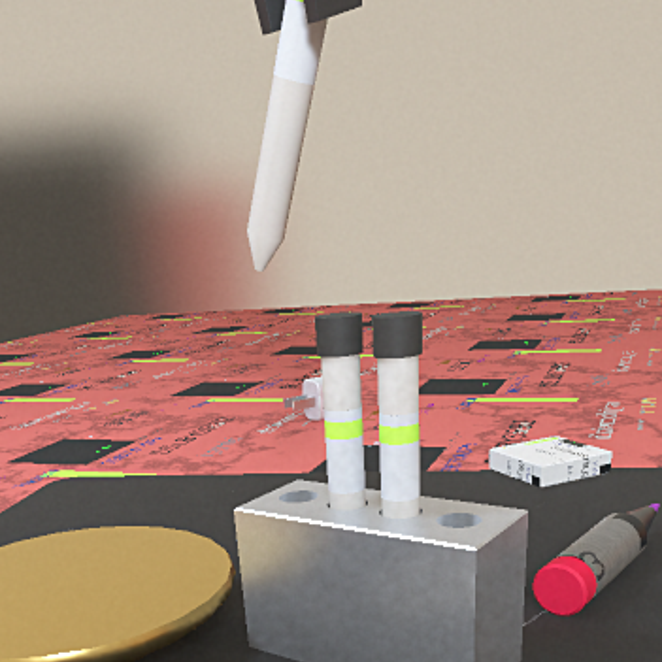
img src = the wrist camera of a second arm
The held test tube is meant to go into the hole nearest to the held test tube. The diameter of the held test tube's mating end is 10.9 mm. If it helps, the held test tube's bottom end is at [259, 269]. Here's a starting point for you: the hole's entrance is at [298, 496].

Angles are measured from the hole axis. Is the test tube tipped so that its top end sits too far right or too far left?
right
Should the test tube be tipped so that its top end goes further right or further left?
left
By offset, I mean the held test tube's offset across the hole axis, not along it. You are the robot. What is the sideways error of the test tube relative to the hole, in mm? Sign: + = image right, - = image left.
-6.4 mm
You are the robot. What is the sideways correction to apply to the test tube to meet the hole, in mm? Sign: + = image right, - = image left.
+6.4 mm
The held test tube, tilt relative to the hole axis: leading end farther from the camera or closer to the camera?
Farther
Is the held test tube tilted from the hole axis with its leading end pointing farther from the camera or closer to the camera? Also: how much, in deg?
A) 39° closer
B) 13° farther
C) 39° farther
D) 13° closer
B
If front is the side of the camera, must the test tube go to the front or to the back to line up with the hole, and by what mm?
To the front, 11.7 mm.
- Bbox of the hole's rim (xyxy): [279, 490, 318, 502]
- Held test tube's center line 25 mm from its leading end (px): [276, 177]
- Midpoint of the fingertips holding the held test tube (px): [311, 21]
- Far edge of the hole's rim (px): [297, 490]
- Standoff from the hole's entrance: 66.4 mm
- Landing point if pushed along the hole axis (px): [278, 487]
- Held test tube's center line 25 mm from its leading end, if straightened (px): [251, 173]
